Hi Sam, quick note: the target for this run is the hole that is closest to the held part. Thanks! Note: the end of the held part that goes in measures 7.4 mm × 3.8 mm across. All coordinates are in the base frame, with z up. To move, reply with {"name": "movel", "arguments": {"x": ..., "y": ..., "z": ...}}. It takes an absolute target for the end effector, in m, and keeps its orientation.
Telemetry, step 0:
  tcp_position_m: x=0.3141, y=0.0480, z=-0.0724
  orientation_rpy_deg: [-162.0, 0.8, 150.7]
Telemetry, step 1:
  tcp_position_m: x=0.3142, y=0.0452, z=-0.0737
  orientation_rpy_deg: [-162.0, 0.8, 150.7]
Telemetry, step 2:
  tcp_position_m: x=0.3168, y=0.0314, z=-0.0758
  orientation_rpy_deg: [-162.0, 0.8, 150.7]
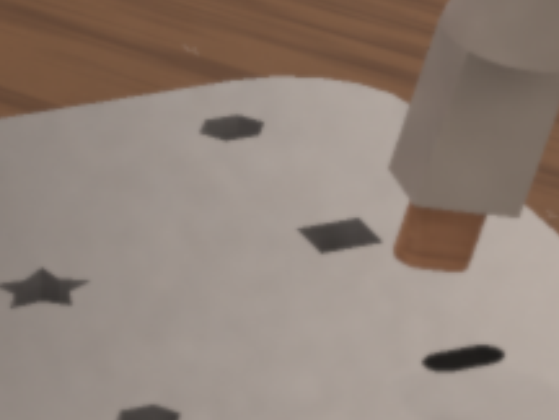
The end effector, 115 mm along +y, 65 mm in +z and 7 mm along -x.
{"name": "movel", "arguments": {"x": 0.3098, "y": 0.1464, "z": -0.0108}}
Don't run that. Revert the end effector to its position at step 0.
{"name": "movel", "arguments": {"x": 0.3141, "y": 0.0480, "z": -0.0724}}
